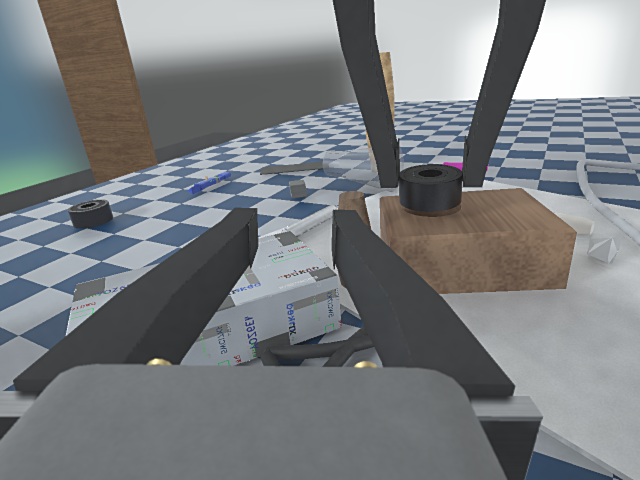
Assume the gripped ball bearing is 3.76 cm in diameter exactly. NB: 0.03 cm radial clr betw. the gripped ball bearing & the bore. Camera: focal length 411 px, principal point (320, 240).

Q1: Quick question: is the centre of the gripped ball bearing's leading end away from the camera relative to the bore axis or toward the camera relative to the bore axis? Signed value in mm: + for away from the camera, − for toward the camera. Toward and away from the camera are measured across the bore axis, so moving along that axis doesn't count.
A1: -17

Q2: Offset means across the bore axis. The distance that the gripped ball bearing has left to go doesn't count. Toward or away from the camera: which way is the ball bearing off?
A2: Toward the camera

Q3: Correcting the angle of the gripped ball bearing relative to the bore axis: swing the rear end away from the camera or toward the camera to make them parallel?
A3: away
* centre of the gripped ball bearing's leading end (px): (429, 199)
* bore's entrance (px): (431, 205)
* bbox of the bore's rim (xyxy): [402, 196, 461, 216]
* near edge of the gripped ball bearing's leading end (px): (429, 211)
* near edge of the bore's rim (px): (430, 216)
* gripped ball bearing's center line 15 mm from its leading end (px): (430, 176)
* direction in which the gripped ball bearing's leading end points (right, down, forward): [0.10, 0.89, 0.45]
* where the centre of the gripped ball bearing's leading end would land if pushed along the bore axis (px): (429, 215)
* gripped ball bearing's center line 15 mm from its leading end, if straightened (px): (430, 176)
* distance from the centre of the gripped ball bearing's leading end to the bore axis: 17 mm
